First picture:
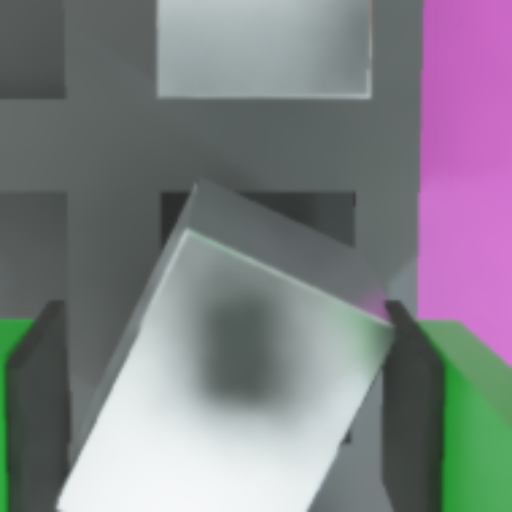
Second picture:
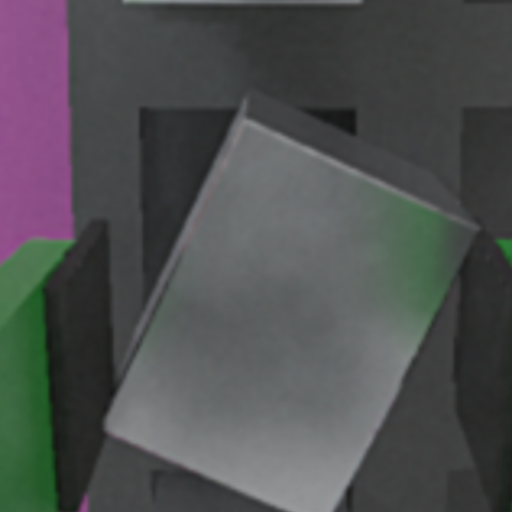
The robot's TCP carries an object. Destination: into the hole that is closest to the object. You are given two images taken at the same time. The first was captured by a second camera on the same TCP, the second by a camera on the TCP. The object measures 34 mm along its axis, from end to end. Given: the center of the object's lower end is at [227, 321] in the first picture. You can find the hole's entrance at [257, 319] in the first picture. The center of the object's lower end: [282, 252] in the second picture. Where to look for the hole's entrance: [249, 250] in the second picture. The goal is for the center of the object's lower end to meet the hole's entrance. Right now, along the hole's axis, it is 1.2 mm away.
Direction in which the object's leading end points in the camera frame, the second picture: [-0.01, -0.07, 1.00]
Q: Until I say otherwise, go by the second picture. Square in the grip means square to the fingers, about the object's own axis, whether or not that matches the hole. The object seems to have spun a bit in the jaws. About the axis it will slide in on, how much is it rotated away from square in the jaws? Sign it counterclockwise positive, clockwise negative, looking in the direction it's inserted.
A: -25°
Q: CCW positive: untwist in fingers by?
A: +25°
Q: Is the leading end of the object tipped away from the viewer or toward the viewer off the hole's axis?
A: Away
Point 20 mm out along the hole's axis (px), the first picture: [262, 363]
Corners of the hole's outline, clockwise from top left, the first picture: [160, 192], [355, 192], [351, 443], [162, 443]
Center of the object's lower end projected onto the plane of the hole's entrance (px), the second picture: [282, 250]
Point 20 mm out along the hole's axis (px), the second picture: [243, 300]
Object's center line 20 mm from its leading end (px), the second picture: [284, 295]
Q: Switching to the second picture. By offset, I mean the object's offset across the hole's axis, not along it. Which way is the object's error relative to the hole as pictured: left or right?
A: Right
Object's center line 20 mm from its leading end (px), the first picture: [225, 374]
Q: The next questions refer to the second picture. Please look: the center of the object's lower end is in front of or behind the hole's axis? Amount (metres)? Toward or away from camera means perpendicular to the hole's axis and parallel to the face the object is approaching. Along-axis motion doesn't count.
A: 0.0003 m in front
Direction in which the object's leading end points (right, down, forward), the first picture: [0.01, -0.15, 0.99]
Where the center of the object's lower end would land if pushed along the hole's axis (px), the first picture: [227, 319]
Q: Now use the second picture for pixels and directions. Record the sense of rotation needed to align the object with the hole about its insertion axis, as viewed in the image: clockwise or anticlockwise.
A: anticlockwise
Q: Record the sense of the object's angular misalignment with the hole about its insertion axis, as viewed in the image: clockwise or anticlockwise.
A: clockwise
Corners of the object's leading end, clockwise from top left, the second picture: [250, 87], [431, 172], [312, 407], [136, 328]
